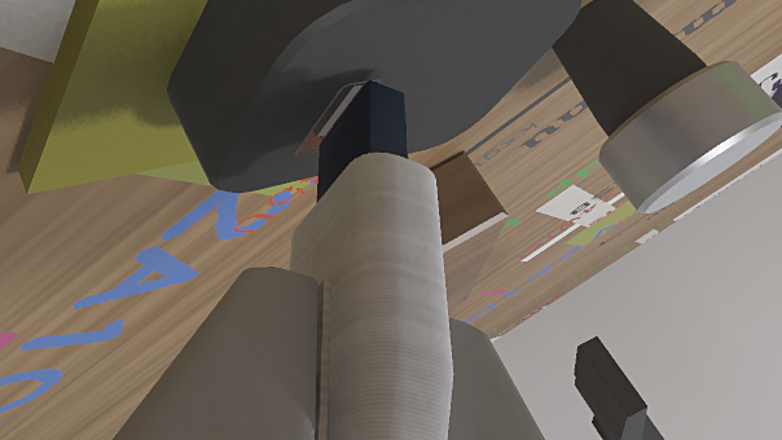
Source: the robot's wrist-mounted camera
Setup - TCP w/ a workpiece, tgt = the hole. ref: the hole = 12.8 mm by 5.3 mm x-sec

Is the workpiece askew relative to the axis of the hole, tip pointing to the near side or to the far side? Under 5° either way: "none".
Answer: far side
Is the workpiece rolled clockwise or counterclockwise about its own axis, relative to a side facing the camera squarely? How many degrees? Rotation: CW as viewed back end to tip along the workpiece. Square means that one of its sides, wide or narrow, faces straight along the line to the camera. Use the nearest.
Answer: 28.2° clockwise
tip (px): (360, 118)
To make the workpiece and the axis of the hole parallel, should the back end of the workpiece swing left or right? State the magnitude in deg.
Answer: 23.2° right
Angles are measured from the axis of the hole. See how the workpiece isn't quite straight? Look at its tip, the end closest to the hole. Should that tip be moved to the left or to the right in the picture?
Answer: Left
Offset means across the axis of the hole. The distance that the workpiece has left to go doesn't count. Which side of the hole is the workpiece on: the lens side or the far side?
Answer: the lens side
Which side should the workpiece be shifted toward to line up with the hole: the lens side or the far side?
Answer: the far side
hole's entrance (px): (336, 118)
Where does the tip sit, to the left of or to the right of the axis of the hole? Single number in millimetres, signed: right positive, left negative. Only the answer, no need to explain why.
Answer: 2
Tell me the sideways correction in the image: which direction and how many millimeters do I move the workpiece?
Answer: Left, 2 mm
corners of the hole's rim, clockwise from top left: (344, 85), (379, 80), (329, 146), (295, 153)
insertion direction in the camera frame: [-0.48, -0.76, 0.45]
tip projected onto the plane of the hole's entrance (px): (348, 99)
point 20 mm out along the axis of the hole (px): (428, 269)
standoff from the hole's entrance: 3 mm
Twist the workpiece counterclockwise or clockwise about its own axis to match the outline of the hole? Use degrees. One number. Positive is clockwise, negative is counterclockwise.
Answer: 0.0
